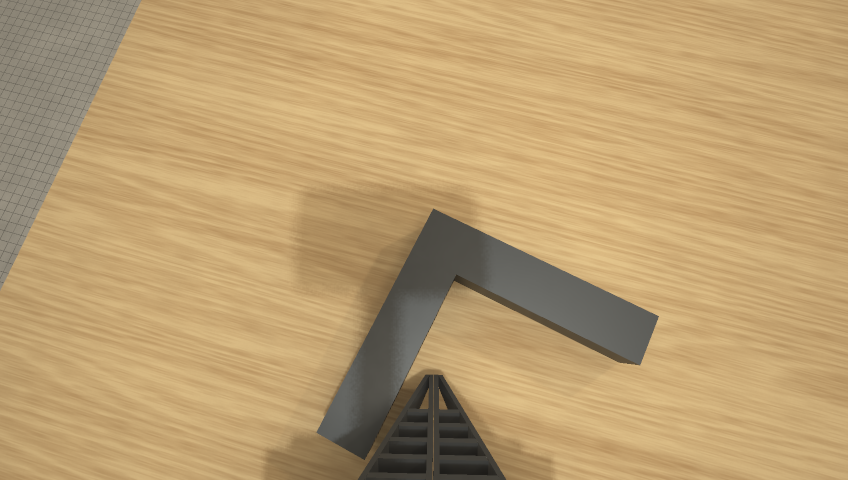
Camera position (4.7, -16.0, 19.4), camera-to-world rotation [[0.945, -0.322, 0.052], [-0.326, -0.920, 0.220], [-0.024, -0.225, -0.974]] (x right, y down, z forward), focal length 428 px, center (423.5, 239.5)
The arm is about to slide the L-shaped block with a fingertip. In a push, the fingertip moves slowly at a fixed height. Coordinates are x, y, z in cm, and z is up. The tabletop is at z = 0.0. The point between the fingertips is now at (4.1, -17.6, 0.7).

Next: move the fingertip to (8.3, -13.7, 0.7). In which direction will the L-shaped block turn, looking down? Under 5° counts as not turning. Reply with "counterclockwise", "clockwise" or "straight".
straight
